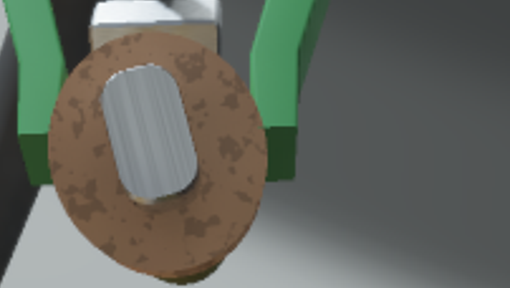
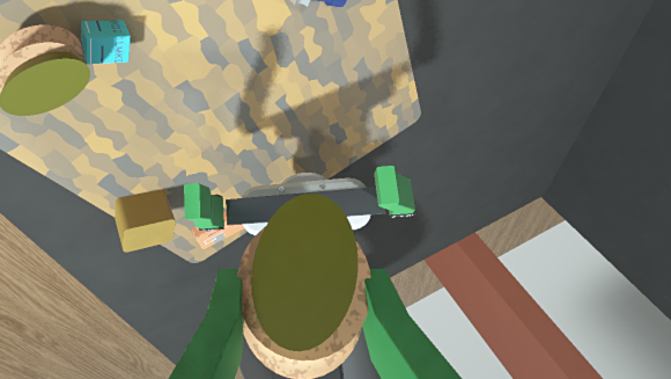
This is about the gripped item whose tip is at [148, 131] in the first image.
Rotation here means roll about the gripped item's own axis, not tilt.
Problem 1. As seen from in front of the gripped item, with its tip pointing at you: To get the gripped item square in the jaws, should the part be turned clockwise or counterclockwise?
Clockwise

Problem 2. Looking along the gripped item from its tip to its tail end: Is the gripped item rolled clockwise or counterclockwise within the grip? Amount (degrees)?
13° counterclockwise

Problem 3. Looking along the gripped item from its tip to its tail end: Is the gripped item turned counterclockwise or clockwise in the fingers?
Counterclockwise

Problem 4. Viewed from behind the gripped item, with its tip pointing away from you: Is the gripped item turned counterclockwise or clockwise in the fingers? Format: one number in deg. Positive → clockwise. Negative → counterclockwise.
13

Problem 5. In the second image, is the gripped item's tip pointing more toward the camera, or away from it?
Away
